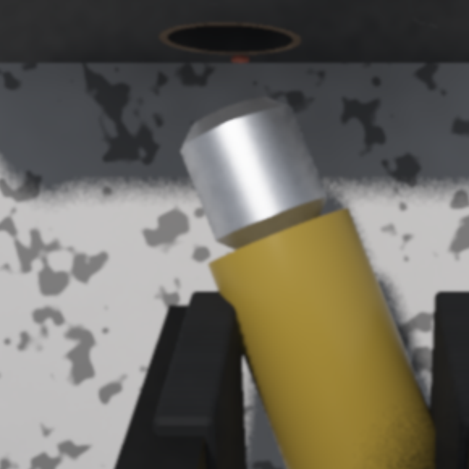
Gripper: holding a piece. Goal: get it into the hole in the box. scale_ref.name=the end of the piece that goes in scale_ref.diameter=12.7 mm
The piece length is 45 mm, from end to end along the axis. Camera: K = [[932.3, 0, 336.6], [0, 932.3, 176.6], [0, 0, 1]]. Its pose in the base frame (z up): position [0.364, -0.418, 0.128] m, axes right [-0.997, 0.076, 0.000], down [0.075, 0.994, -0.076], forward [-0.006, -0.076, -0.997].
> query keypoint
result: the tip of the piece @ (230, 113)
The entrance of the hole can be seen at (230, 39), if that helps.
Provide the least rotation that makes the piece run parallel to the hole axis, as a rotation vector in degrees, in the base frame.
[0, 0, -22]
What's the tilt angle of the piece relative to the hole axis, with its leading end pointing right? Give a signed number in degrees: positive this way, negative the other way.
-22
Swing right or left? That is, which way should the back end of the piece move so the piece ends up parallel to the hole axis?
Left
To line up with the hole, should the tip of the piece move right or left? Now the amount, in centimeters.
0.01 cm left
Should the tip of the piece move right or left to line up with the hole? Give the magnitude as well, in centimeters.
0.01 cm left
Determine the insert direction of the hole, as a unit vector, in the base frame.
[-0.08, -1.00, 0.00]
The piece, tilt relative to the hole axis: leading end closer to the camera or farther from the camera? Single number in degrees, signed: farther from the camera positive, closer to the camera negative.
3
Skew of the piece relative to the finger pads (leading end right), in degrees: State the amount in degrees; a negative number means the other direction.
-22
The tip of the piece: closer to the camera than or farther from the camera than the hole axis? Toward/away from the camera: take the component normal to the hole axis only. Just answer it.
Farther
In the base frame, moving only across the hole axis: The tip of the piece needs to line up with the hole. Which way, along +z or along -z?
+z
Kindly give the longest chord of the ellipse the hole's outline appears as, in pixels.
126
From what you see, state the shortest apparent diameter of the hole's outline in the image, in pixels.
28
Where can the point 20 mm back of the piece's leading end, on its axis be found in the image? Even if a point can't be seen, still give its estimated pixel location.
(299, 289)
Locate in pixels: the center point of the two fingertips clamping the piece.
(337, 392)
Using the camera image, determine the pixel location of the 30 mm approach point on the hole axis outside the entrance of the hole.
(228, 328)
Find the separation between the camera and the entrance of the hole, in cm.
9.9 cm
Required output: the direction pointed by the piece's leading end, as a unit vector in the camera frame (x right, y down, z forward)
[-0.37, -0.93, 0.08]
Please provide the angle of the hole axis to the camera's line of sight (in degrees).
77
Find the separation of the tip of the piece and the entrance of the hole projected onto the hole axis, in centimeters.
0.76
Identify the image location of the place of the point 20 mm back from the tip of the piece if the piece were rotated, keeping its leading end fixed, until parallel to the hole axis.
(228, 303)
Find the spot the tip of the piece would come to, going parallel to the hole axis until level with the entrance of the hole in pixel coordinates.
(231, 43)
